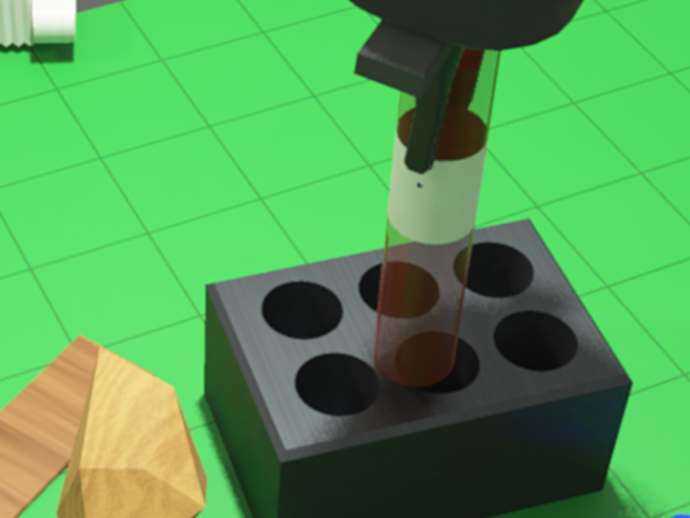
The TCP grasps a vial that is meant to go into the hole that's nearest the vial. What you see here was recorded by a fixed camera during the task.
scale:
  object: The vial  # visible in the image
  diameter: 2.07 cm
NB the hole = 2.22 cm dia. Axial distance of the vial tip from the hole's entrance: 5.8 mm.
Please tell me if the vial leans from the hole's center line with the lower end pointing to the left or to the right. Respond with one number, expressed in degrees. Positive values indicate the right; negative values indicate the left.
0.6
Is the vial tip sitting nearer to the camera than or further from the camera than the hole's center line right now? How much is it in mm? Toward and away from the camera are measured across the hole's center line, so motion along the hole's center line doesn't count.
5.6 mm nearer
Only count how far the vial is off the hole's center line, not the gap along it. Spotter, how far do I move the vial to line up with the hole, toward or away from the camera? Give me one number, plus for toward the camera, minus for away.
-5.6 mm
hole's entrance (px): [437, 362]
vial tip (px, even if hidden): [413, 358]
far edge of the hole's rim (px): [441, 331]
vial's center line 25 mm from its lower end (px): [421, 290]
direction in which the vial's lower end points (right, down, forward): [0.02, 0.70, 0.71]
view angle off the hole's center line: 43.0°
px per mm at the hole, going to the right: 3.9
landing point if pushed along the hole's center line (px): [411, 373]
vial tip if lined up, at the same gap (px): [439, 346]
